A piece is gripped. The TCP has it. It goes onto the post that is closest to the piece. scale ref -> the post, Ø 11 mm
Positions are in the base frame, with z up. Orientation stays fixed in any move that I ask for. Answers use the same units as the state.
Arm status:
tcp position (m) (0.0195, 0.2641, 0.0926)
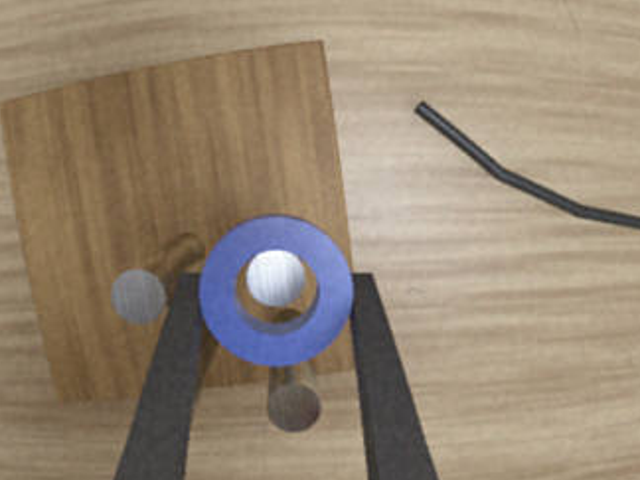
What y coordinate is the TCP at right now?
0.2641
